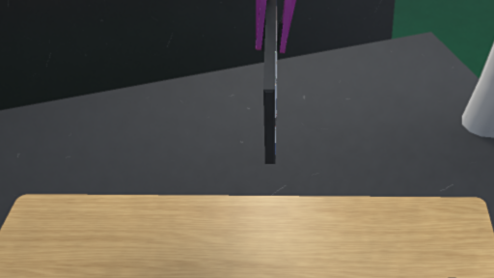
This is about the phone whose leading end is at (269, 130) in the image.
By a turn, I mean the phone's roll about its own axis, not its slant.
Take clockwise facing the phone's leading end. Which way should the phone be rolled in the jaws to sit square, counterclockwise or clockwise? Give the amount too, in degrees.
7° clockwise
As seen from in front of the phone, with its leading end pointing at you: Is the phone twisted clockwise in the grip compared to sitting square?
No
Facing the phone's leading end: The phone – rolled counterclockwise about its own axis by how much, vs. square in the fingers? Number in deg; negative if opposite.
7
